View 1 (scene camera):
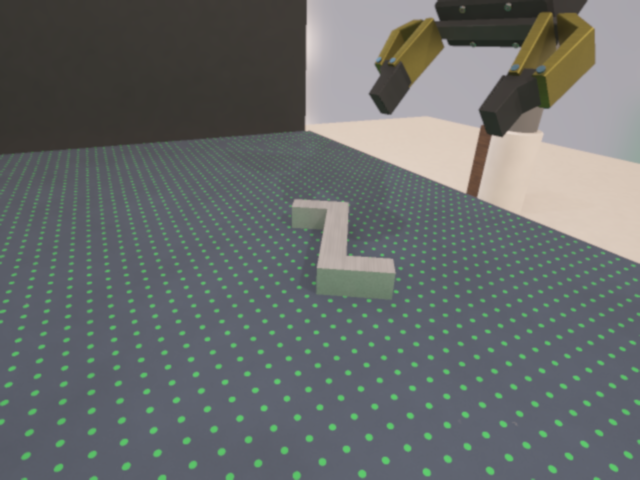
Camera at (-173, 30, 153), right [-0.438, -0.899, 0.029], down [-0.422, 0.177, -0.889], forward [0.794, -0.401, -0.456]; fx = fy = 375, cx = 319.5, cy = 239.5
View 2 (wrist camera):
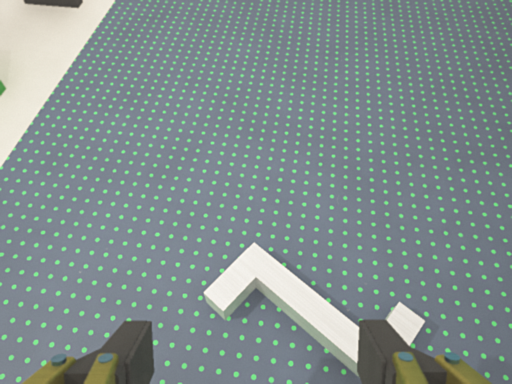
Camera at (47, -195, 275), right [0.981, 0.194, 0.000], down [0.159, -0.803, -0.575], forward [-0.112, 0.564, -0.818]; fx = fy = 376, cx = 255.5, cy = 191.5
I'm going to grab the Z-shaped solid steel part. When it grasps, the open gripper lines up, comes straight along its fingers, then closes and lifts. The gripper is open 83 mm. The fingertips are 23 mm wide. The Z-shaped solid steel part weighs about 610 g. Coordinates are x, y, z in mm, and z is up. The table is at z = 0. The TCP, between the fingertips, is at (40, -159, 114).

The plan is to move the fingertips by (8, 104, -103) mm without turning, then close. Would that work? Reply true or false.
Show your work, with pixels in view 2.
Open fingertips: (238, 242) and (344, 242)
Their height above the table: 11 mm
Way in: a finger hits the Z-shaped solid steel part at (228, 268).
Answer: false

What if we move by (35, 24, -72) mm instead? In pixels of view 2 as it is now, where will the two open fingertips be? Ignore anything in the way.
(250, 345) and (391, 344)

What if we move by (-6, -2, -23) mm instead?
(149, 360) and (331, 360)

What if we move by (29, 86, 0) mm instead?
(263, 189) and (420, 188)

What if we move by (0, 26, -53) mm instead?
(190, 320) and (338, 320)

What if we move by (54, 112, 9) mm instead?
(318, 147) and (472, 146)

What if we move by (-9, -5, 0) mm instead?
(129, 353) and (335, 352)

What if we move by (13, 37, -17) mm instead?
(211, 282) and (379, 282)
